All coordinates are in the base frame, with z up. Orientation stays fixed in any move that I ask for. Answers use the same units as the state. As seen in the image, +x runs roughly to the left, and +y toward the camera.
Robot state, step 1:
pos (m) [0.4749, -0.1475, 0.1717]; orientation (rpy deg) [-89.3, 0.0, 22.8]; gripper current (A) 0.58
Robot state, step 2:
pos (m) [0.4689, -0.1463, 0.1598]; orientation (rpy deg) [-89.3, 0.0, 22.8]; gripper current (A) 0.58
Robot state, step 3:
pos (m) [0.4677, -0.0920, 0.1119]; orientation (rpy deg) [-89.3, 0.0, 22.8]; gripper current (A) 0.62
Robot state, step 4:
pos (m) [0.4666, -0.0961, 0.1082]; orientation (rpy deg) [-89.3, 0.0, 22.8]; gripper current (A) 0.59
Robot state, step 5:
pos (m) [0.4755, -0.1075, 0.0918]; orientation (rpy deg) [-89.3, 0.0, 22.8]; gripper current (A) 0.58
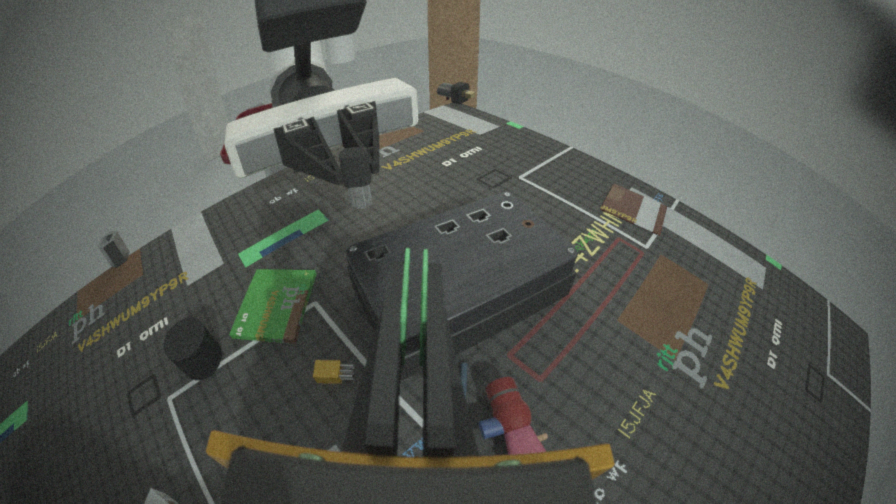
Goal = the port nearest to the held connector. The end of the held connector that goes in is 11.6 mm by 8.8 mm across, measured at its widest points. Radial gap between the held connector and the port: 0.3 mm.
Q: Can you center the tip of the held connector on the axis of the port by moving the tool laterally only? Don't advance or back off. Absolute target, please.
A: [0.4696, -0.0957, 0.0918]
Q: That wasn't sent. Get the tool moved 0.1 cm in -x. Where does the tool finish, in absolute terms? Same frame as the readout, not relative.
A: [0.4745, -0.1075, 0.0918]
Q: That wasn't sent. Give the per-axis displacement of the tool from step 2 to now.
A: [0.0066, 0.0388, -0.0680]
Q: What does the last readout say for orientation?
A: [-89.3, 0.0, 22.8]
